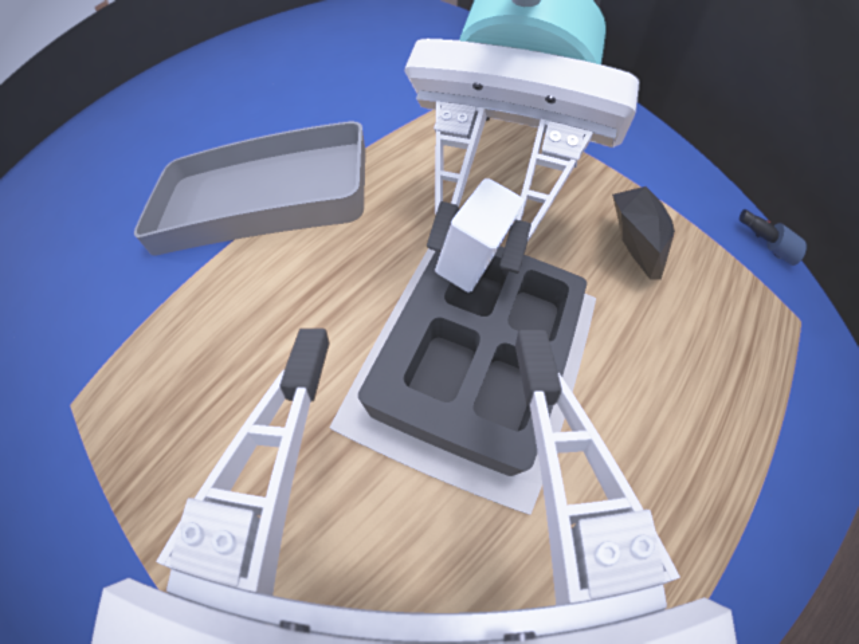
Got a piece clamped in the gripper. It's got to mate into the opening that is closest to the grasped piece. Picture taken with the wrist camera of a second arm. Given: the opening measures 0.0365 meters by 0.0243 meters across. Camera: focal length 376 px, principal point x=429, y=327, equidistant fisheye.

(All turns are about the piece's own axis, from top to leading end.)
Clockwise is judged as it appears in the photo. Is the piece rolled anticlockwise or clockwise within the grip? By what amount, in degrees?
Clockwise, 9°
